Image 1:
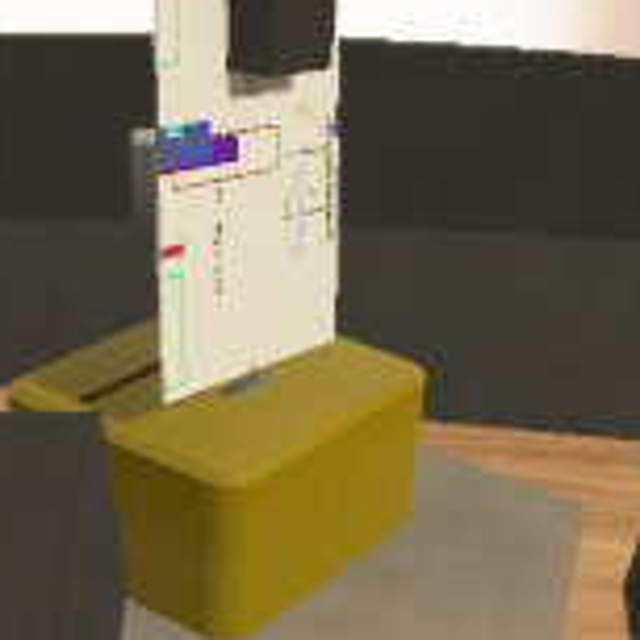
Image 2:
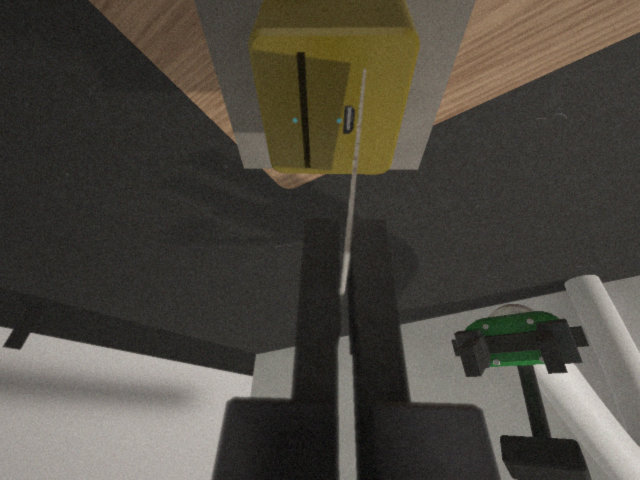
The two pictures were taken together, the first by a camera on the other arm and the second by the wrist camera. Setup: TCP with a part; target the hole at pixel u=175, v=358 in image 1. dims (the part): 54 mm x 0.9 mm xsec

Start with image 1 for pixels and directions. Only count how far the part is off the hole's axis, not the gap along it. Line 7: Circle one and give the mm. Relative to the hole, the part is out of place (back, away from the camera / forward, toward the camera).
Forward, toward the camera, 17.4 mm

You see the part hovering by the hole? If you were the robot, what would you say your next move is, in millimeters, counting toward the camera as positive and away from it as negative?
-17.4 mm

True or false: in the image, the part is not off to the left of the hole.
True

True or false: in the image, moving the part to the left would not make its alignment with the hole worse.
True

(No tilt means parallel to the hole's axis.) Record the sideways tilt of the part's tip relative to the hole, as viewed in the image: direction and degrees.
Right, 1.9°

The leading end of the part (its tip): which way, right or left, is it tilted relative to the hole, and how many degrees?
Right, 1.9°

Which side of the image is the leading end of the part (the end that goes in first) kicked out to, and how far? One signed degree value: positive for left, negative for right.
-1.9°

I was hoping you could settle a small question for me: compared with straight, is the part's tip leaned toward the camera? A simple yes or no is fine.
Yes
